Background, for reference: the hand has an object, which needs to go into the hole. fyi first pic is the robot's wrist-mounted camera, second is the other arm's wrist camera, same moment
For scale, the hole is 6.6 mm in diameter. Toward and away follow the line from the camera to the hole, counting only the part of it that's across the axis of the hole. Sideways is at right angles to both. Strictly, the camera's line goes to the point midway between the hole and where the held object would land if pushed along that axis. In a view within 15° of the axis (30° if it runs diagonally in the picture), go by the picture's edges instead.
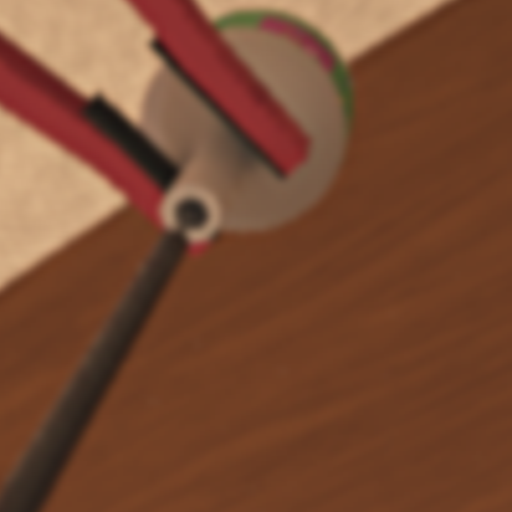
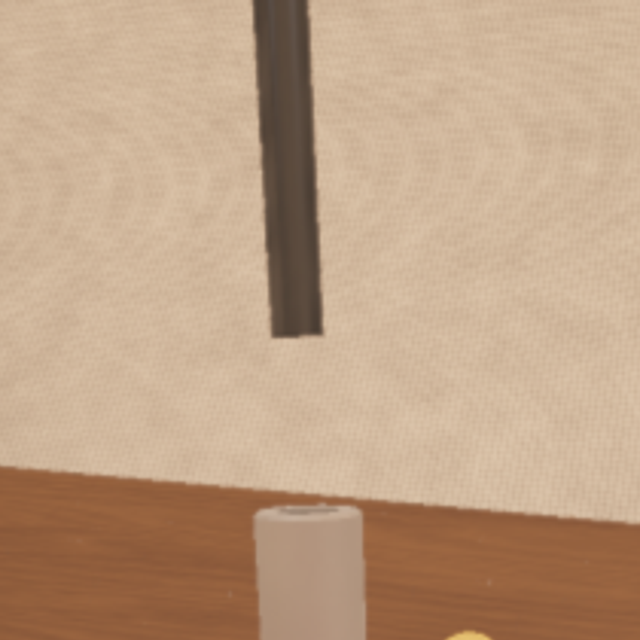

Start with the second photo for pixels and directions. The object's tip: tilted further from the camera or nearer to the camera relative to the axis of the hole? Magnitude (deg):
Further, 0.1°
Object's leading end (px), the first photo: x=175, y=241
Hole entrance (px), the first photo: x=191, y=214
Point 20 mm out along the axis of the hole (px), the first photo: x=170, y=248
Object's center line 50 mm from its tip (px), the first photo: x=109, y=351
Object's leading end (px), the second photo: x=297, y=337
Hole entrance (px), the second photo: x=307, y=510
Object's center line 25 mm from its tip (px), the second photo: x=283, y=51
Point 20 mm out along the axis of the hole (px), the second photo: x=298, y=302
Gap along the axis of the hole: 17 mm
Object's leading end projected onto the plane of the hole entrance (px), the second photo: x=305, y=510
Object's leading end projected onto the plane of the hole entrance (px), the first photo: x=191, y=213
